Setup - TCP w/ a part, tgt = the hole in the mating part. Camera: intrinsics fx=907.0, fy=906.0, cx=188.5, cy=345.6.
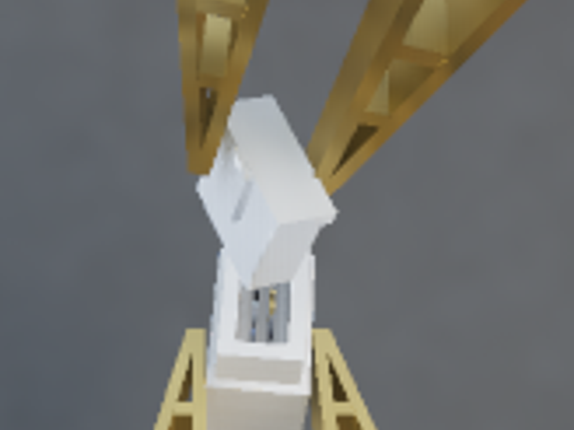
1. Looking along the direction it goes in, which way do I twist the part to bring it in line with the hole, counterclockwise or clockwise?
Twist it 28° clockwise.
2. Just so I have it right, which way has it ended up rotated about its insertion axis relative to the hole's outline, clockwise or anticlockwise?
Anticlockwise
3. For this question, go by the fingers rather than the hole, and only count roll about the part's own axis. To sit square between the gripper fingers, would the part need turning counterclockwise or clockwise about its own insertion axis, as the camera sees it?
Clockwise
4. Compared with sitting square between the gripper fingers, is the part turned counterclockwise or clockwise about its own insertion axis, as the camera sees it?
Counterclockwise
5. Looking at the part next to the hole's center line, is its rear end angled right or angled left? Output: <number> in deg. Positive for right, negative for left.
12
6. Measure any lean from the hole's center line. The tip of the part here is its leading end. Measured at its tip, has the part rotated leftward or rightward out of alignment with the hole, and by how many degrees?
Leftward, 12°
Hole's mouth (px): [265, 291]
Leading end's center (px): [244, 233]
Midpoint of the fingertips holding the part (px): [258, 163]
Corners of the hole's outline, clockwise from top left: [243, 241], [294, 245], [288, 345], [234, 341]
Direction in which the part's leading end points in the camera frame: [-0.20, 0.50, 0.84]
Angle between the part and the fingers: 0 deg
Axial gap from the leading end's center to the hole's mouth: 13.8 mm
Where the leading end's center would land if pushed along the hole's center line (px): [240, 291]
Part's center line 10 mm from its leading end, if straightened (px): [247, 184]
